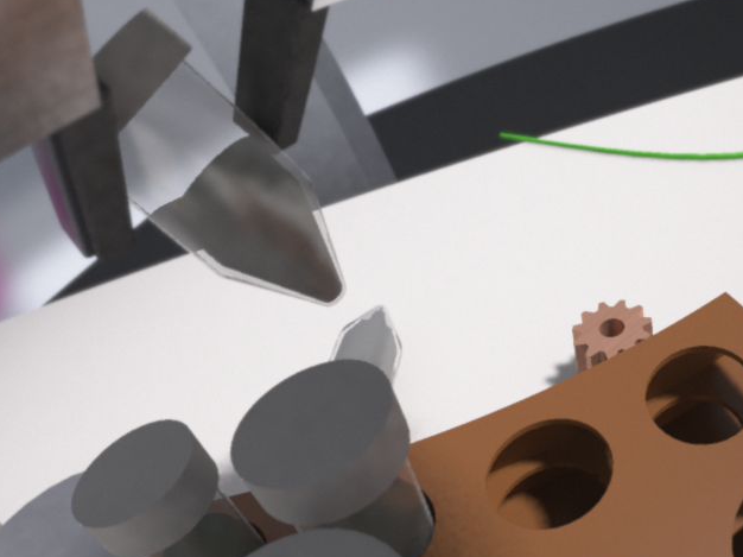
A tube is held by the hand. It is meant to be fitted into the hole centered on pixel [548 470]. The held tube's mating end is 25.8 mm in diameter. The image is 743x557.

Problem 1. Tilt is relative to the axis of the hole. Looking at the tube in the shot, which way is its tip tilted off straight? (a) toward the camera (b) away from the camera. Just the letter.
b
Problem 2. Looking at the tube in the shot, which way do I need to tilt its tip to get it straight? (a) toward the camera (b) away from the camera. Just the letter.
a
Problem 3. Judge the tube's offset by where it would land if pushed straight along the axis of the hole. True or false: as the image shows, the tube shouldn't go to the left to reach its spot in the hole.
True
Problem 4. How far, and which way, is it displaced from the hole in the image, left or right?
30.8 mm left
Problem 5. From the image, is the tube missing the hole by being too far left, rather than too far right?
Yes
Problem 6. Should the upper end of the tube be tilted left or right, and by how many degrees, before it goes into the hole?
Right, 14 degrees
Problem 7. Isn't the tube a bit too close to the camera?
No
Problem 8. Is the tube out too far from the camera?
Yes
